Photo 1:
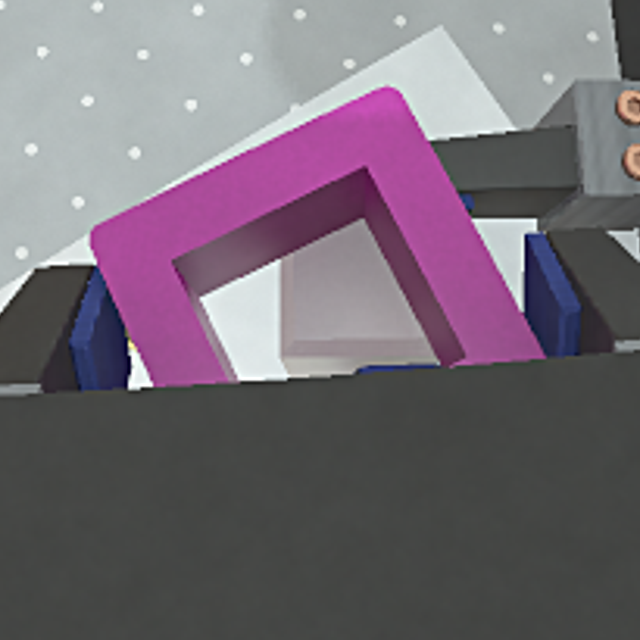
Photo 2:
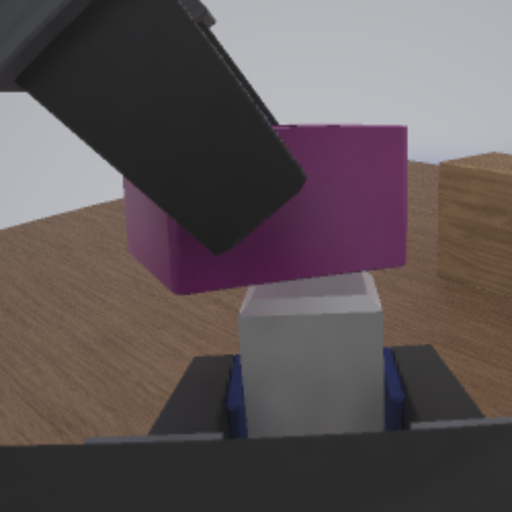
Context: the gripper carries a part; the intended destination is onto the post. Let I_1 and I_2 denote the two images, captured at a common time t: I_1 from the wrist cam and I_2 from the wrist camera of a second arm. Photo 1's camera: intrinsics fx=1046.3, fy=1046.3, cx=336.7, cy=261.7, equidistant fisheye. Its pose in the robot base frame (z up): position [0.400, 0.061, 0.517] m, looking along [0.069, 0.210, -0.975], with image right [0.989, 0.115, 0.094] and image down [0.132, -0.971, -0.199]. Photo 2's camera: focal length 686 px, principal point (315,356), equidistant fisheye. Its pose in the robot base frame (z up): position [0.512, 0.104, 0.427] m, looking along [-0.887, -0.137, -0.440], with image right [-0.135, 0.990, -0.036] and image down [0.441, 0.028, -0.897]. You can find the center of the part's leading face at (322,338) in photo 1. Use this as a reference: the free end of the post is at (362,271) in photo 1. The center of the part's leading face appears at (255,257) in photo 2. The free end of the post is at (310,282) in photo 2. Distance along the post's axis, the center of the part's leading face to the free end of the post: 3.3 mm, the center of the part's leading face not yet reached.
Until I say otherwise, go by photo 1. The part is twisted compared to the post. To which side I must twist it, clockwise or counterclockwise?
Clockwise
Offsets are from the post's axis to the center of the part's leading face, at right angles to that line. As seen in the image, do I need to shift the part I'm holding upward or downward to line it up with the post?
upward
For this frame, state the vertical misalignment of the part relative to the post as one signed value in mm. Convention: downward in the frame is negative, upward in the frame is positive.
-9 mm
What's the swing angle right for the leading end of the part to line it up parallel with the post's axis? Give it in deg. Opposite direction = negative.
-1
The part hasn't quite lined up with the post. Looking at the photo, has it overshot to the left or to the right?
It has overshot to the left.
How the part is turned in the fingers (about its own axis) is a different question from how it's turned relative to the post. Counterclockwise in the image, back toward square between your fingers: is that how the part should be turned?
No
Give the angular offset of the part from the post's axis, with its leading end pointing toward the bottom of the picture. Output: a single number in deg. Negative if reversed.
1
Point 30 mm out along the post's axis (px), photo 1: (369,214)
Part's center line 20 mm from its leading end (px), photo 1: (317,310)
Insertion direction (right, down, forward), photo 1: [0.00, 0.19, 0.98]
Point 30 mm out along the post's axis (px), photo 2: (301,88)
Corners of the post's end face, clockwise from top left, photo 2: (260,271), (361,267), (367,294), (251,299)
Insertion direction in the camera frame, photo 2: [0.04, 0.93, 0.35]
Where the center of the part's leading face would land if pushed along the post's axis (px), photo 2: (257,277)
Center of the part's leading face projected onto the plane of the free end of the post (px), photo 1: (323,341)
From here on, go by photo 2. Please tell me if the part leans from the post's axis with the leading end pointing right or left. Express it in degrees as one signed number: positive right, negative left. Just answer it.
-1
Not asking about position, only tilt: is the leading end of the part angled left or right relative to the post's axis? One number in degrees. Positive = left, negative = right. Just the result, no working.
1
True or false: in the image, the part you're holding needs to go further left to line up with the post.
False
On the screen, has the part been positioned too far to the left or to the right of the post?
It has been positioned too far to the left.
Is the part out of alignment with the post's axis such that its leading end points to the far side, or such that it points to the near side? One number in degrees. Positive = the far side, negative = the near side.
-1
